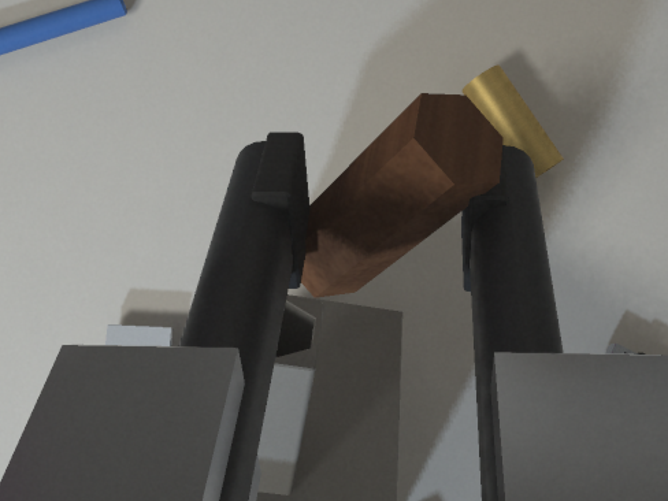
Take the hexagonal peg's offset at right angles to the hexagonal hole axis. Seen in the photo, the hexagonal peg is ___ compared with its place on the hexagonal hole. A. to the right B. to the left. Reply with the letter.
A
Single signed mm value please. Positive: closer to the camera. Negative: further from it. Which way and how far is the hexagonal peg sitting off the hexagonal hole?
14.8
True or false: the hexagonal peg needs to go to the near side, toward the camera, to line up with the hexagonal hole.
False
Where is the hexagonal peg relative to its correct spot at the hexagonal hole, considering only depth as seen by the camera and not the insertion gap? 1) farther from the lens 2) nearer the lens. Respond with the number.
2
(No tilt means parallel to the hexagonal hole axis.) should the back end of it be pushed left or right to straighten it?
left
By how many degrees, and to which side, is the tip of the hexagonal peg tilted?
22° to the left
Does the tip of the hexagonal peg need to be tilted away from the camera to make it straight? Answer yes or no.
no
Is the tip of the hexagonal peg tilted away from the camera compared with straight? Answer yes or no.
yes
